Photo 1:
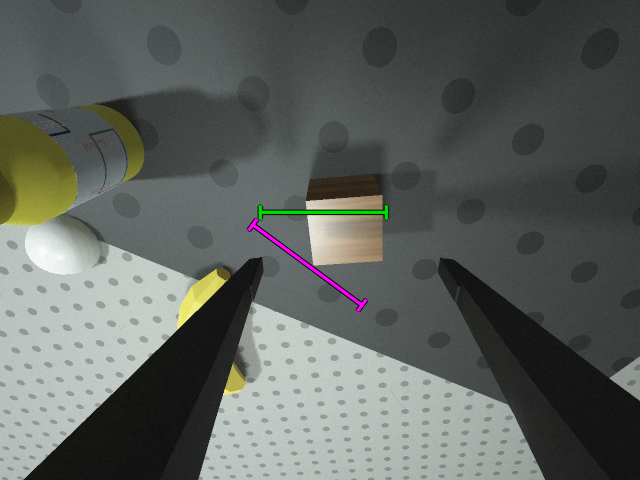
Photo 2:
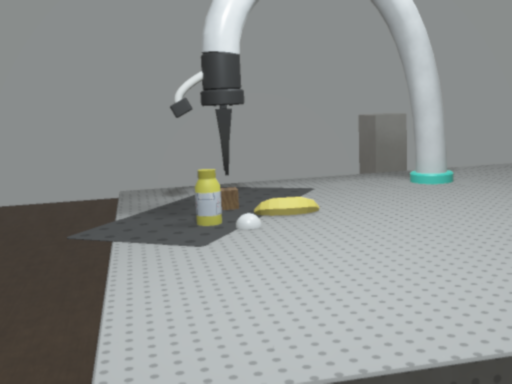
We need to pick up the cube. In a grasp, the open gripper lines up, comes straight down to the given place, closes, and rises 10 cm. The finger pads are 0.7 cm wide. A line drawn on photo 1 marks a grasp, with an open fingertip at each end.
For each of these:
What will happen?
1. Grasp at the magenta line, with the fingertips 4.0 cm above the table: The fingers miss it, and close on air.
